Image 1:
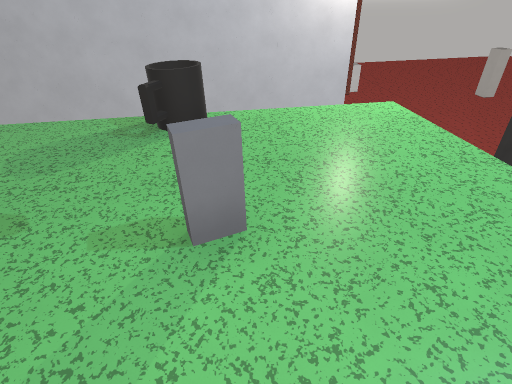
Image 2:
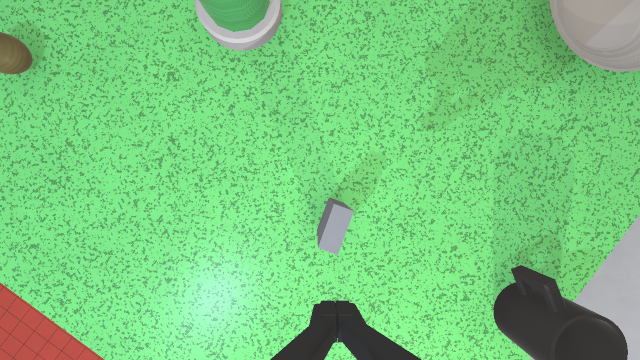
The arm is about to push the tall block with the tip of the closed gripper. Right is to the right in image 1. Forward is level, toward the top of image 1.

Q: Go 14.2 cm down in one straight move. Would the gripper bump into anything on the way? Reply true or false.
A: true
